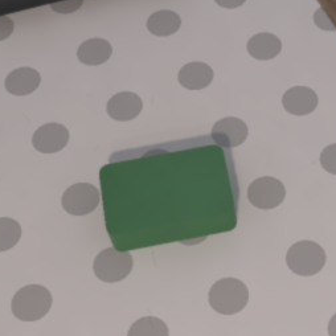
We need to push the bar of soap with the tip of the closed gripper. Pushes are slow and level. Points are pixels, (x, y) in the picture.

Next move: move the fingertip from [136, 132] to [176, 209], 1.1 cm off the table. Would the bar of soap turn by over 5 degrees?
No
